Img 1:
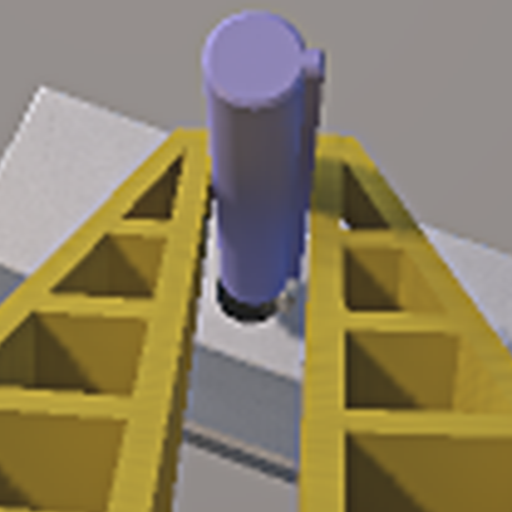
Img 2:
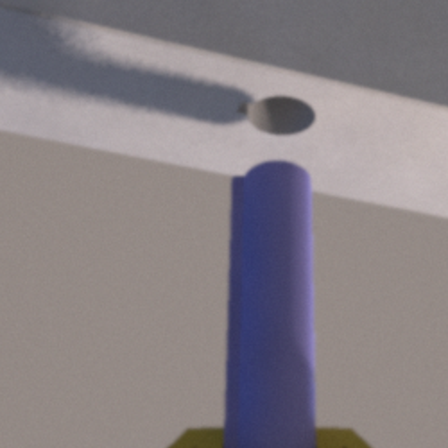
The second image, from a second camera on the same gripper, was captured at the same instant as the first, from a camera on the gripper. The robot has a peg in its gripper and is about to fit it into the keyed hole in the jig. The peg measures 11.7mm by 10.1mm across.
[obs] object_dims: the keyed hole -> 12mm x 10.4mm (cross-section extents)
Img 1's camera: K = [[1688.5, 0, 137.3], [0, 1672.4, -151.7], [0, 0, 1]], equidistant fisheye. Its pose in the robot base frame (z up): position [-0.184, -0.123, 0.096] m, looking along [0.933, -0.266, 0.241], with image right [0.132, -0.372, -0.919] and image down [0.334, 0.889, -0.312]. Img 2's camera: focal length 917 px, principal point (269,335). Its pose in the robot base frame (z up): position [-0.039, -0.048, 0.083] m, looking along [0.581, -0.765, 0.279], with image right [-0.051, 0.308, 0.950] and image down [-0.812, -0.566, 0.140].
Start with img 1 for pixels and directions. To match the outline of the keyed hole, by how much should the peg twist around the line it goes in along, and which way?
Clockwise, 18.2°.

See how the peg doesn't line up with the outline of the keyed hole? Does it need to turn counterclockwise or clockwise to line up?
clockwise

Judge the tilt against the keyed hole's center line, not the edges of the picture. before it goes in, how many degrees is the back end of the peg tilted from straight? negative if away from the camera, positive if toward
+6.0°

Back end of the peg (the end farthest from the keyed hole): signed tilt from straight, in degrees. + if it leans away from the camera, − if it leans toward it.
-6.0°

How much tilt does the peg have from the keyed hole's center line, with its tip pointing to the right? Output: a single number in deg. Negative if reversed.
+1.3

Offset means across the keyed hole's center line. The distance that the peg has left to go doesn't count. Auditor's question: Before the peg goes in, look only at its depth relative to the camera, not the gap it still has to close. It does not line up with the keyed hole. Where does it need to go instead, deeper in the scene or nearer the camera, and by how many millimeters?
Deeper in the scene, 0.7 mm

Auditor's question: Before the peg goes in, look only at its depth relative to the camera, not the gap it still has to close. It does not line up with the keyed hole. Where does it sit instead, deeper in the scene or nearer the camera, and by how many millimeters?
Nearer the camera, 0.7 mm

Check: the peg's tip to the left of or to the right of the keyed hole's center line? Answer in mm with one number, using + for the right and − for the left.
+0.4
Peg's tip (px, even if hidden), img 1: (254,271)
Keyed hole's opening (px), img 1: (250,291)
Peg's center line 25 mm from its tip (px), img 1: (255,226)
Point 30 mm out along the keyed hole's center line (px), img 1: (257,220)
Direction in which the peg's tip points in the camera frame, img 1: [0.06, 0.47, 0.88]
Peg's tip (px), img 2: (277,178)
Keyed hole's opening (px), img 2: (281,116)
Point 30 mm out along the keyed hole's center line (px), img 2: (275,297)
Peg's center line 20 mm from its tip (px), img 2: (276,297)
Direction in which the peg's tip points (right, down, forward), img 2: [0.01, -0.89, 0.45]
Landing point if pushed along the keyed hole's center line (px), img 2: (279,113)
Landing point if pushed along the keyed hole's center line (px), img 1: (252,296)

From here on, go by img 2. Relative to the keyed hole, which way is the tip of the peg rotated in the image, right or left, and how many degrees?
Left, 1.5 degrees

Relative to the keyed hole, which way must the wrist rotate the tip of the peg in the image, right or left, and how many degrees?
Right, 1.5 degrees
